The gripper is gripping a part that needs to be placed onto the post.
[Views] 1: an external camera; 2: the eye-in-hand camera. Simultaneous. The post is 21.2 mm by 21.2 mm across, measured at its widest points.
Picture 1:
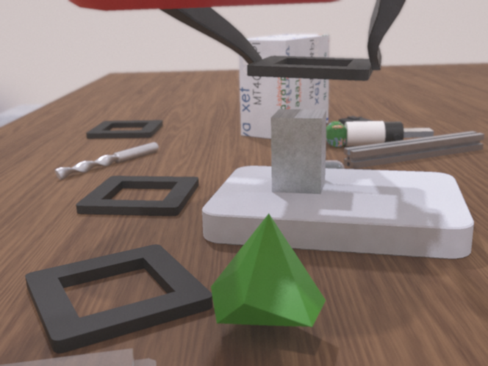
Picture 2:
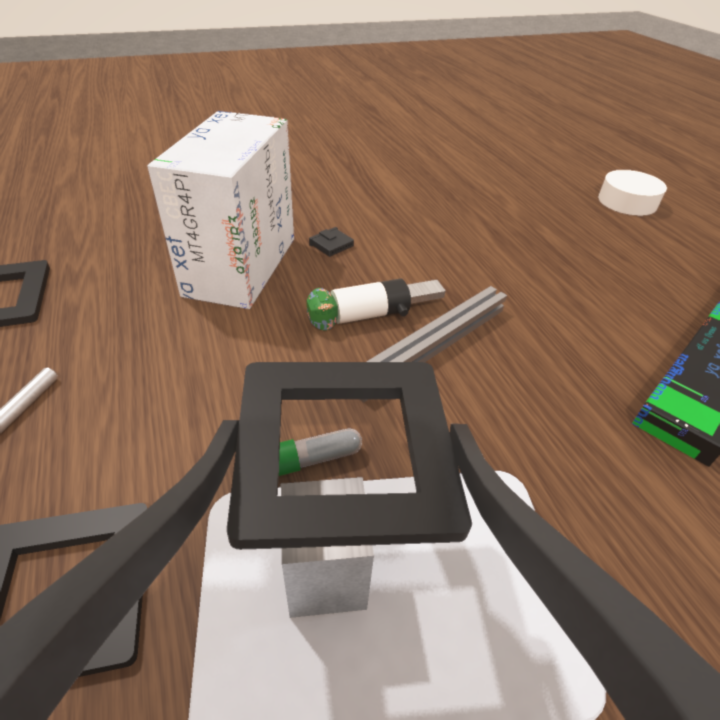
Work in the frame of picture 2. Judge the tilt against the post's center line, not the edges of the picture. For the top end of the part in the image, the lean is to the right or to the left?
right
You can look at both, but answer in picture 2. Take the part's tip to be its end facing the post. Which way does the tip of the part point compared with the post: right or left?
Left
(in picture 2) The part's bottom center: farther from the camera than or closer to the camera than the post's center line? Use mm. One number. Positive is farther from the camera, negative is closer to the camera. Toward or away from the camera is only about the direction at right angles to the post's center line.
9
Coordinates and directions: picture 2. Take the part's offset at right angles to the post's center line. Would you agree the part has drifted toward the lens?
No
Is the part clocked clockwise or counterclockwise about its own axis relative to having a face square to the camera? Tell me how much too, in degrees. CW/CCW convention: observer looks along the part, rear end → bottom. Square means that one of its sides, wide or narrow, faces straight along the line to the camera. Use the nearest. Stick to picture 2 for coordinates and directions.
7 degrees counterclockwise
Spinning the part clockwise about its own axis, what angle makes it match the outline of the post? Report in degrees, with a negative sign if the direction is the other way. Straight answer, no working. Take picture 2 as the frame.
-3
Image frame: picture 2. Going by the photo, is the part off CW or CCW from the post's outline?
It's off 3° CW.
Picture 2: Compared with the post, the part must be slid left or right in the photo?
Left
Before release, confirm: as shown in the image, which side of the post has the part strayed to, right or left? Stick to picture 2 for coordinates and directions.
Right
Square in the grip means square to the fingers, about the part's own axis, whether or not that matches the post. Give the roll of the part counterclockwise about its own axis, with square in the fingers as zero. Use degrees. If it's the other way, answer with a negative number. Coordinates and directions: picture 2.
4
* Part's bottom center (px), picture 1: (314, 72)
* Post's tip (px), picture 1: (299, 113)
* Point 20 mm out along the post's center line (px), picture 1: (299, 66)
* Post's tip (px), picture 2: (324, 517)
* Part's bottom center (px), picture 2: (344, 447)
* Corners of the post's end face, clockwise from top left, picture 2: (280, 483), (362, 477), (374, 555), (281, 564)
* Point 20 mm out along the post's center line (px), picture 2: (324, 471)
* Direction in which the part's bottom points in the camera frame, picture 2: [-0.06, 0.72, 0.69]
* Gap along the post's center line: 17 mm
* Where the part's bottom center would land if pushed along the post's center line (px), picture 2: (343, 486)
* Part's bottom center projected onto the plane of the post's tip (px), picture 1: (313, 110)
